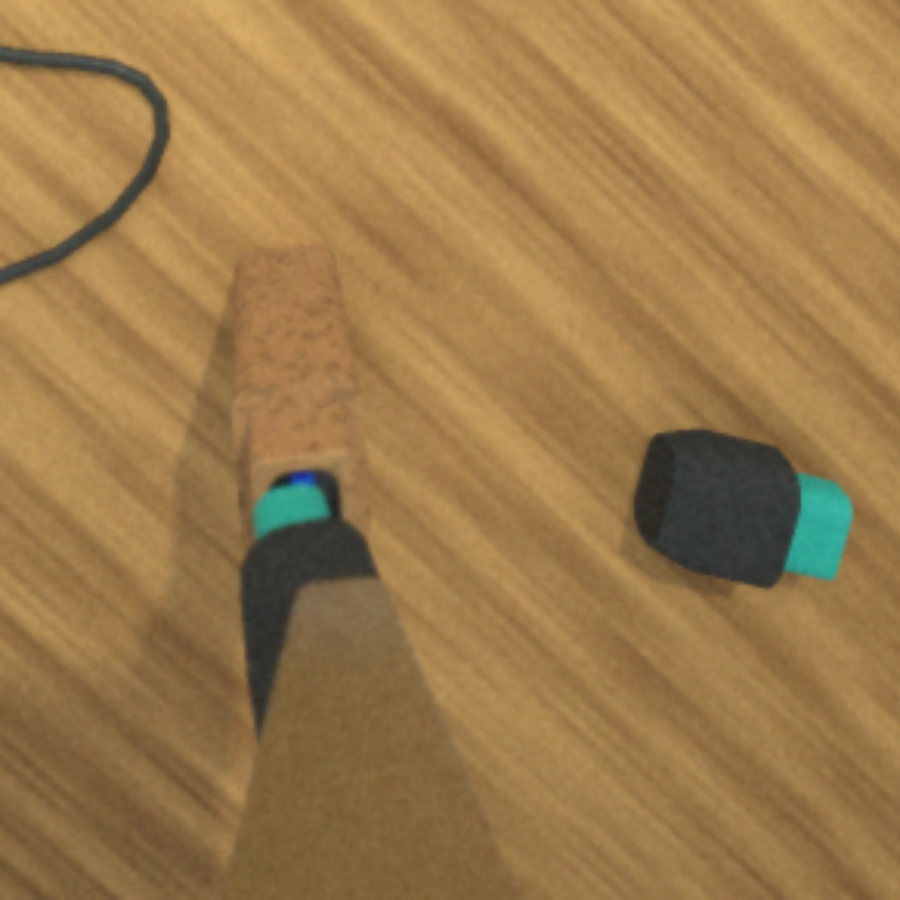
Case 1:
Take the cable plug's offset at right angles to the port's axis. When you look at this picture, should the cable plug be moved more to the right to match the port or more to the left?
right
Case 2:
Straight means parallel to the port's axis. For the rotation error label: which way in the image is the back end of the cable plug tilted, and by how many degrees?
Right, 7.2°
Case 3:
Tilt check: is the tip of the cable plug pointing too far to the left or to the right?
left
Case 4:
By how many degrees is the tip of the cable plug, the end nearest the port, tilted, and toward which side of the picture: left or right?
7.2° to the left
